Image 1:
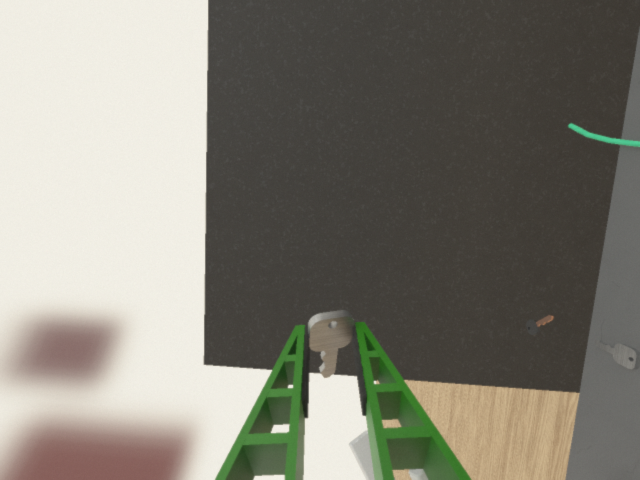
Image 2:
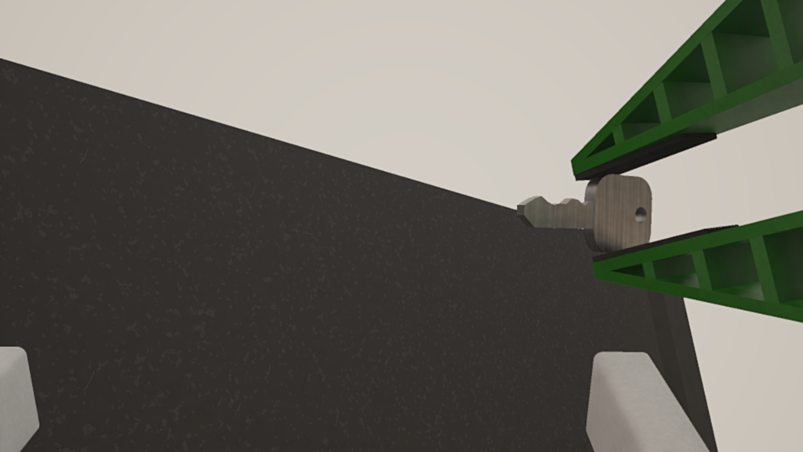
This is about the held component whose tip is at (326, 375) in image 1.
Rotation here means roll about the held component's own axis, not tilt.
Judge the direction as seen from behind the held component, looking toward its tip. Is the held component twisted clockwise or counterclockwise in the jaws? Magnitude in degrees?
13 degrees counterclockwise

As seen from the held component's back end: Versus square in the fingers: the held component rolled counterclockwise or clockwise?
Counterclockwise

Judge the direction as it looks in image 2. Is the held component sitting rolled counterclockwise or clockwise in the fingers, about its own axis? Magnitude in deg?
13 degrees clockwise

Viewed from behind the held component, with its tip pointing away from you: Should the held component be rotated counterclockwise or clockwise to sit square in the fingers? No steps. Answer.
Clockwise
